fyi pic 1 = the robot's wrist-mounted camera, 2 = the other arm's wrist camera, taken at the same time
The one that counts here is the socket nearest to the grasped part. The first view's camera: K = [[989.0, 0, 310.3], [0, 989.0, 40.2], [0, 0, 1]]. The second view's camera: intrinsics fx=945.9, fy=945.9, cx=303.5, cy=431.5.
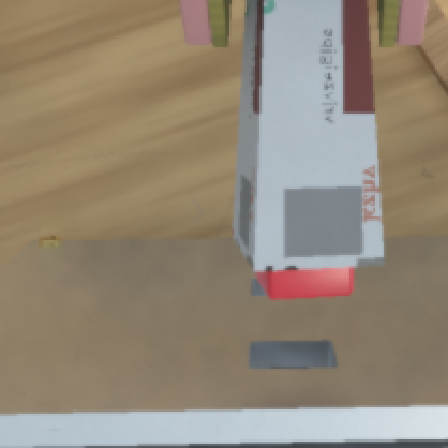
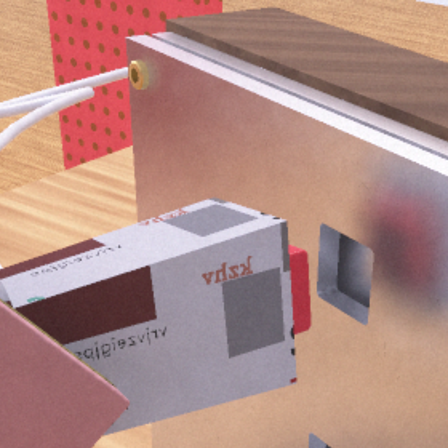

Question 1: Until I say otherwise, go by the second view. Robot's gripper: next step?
Twist the grasped part 8° clockwise, as seen from its tail end. Move the grasped part 1.7 mm down in the image and 0.9 mm closer to the camera. Then push it straight in.
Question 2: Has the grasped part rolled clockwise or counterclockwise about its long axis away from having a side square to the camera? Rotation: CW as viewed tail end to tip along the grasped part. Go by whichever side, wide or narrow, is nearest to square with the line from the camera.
Clockwise
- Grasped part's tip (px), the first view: (303, 287)
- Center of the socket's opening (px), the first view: (292, 353)
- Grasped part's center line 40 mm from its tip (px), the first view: (303, 16)
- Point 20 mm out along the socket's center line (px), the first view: (292, 219)
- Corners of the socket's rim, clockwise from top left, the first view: (249, 341), (331, 340), (338, 367), (248, 369)
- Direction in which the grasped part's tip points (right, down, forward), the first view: [0.00, 1.00, 0.00]
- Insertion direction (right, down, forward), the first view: [0.00, 1.00, 0.00]
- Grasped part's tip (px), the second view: (285, 280)
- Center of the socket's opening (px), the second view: (343, 274)
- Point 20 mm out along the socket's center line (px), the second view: (237, 307)
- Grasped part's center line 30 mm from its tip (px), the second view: (106, 334)
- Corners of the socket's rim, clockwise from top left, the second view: (320, 221), (374, 250), (367, 327), (316, 295)
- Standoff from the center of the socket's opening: 10.2 mm
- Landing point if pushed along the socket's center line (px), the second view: (337, 264)
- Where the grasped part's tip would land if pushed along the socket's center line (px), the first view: (303, 355)
